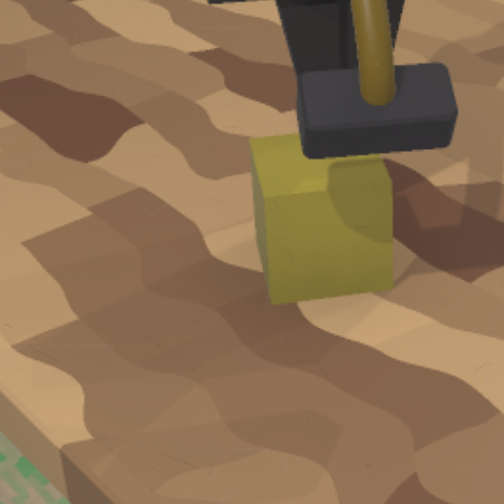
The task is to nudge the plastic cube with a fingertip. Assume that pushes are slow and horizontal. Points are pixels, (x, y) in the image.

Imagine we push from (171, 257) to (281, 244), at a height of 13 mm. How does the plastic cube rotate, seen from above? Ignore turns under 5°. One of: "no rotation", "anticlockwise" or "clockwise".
no rotation
